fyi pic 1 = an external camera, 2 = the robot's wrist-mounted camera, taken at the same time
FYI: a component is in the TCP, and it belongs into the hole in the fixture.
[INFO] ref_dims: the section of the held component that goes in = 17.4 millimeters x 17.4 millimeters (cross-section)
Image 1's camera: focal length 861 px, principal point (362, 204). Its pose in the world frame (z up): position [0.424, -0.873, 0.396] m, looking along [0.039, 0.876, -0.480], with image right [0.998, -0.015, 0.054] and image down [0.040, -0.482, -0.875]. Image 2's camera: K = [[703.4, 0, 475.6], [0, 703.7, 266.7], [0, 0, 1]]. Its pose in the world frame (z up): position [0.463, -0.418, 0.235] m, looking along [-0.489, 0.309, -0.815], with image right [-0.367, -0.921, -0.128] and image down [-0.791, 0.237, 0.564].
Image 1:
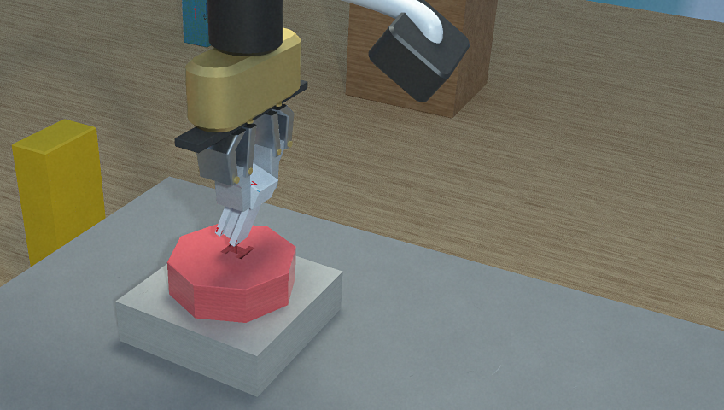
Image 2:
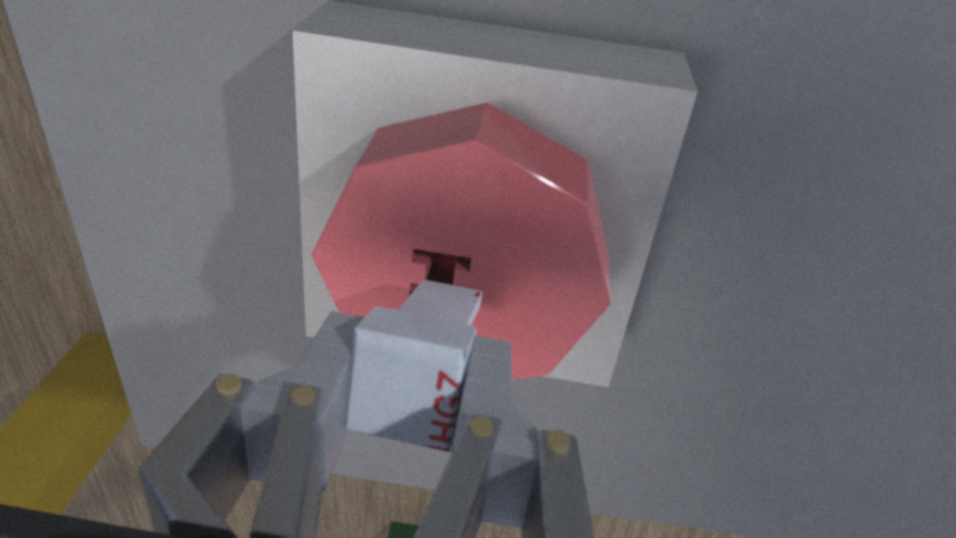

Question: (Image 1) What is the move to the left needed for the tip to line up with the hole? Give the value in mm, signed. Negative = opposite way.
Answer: -4.6
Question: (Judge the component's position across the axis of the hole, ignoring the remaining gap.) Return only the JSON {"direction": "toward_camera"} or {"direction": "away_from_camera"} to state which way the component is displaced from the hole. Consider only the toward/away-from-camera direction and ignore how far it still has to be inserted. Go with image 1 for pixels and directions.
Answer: {"direction": "toward_camera"}
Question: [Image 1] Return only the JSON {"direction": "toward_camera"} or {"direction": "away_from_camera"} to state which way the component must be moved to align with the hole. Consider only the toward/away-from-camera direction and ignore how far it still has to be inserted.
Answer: {"direction": "away_from_camera"}
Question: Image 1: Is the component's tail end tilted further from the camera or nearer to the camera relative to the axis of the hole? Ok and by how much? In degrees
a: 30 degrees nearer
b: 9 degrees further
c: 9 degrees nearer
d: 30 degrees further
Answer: c
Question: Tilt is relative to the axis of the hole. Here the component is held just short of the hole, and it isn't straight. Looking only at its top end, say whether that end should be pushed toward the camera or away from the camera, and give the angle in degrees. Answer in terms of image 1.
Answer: Away from the camera, 9°
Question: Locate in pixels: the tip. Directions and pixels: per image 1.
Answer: (230, 236)
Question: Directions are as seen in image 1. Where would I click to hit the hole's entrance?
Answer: (237, 249)
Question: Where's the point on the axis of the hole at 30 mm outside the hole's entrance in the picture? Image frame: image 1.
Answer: (237, 213)
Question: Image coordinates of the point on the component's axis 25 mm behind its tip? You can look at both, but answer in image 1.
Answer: (241, 209)
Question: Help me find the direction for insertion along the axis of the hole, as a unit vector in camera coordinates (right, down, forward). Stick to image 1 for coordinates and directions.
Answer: [-0.05, 0.88, 0.48]
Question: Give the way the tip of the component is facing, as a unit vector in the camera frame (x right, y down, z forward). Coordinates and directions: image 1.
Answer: [-0.38, 0.76, 0.53]
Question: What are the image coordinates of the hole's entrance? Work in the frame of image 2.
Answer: (439, 277)
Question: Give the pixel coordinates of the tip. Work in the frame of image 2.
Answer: (449, 312)
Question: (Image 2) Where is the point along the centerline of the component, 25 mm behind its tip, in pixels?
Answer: (431, 342)
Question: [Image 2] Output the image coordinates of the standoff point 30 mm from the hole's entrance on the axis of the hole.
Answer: (420, 341)
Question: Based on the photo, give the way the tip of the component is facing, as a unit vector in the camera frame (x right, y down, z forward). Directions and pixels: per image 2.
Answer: [0.15, -0.25, 0.96]
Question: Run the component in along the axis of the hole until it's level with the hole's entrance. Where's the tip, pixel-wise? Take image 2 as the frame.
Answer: (456, 285)
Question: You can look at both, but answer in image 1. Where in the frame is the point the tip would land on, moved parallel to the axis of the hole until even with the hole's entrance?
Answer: (231, 252)
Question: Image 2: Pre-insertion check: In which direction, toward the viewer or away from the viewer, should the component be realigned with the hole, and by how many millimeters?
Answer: Toward the viewer, 1.1 mm
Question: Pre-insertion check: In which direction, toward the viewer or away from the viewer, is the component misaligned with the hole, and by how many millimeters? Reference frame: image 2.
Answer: Away from the viewer, 1.1 mm
